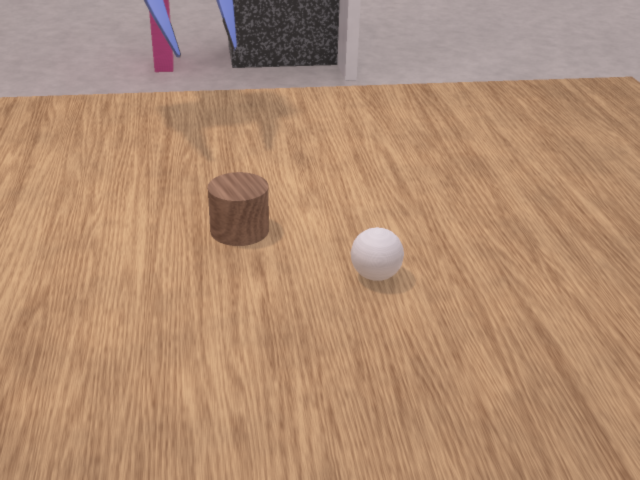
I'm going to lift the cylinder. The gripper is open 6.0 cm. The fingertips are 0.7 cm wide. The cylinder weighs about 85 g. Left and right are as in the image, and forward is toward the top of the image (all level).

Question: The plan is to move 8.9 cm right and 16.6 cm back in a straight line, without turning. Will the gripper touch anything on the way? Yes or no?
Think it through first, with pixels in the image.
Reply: Path of the gripper's tip: (207, 52) to (283, 114)
Height above the table: 13.1 cm to 13.1 cm
Nothing is in the way.
Answer: No
